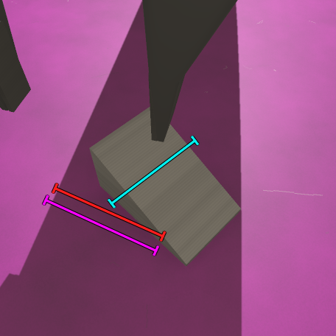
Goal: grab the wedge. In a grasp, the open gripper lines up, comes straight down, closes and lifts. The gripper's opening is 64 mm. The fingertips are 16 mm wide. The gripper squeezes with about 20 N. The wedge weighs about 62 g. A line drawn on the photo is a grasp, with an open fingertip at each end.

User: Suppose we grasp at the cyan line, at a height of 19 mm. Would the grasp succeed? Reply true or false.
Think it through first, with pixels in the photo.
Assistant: Open fingertips: (111, 203) and (194, 140)
Way in: clear.
The fingers overlap it by 10 mm from their tips.
Width at the pads: 46 mm
Once gripped, the pads press on it head-on.
Weight: about 62 g
Center of mass: (156, 176), 0 mm horizontally from the middle of where it's gripped
The pads can hold that.
Answer: true
